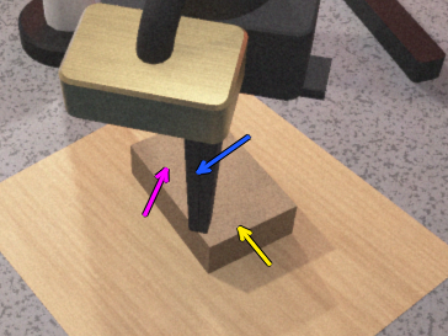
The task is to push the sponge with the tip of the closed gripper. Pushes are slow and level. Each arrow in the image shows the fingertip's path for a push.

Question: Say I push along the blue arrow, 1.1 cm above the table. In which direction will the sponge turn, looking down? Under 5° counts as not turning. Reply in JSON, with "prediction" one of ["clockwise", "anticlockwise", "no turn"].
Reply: {"prediction": "anticlockwise"}
